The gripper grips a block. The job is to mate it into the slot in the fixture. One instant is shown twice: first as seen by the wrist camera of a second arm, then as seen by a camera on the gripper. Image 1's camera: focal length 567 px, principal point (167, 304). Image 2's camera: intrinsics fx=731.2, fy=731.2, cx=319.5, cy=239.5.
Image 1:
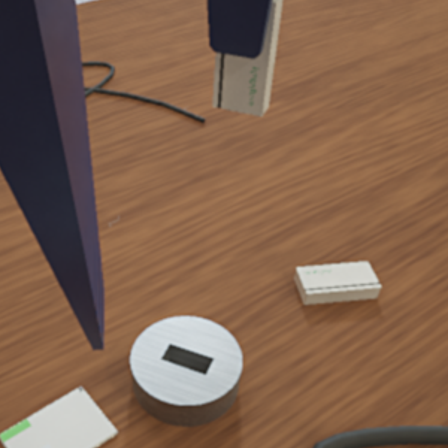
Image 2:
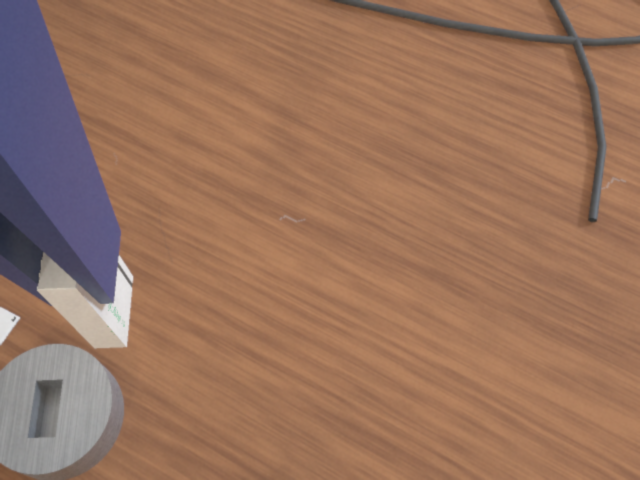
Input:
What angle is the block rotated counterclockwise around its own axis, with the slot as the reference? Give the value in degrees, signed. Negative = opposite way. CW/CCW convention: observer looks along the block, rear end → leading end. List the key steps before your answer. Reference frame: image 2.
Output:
Across its leading end, its midline runs from (98, 312) to (130, 311)
Matched to the slot, that would run from (98, 312) to (130, 311)
So it's rolled about 0°
Answer: 0
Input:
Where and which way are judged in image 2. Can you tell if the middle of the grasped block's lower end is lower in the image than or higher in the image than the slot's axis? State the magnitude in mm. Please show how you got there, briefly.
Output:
Leading end at (114, 311), slot at (45, 408)
Gap along the axis ≈ 78.5 mm
Pushed straight in, it lands at (183, 398)
Its miss has a component of 8.5 px up in the image
Scale that way ≈ 3.16 px/mm
Offset = 8.5 / 3.16 = 2.7 mm
Answer: higher, 2.7 mm
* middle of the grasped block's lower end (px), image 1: (240, 107)
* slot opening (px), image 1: (187, 358)
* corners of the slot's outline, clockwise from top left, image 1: (169, 343), (214, 358), (206, 375), (160, 359)
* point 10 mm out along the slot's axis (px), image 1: (188, 341)
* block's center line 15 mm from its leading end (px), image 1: (244, 60)
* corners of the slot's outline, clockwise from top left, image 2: (36, 380), (62, 379), (55, 437), (27, 438)
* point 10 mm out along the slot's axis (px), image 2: (33, 400)
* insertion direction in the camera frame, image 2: [0.03, 0.44, 0.90]
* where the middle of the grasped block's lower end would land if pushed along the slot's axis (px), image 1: (223, 282)
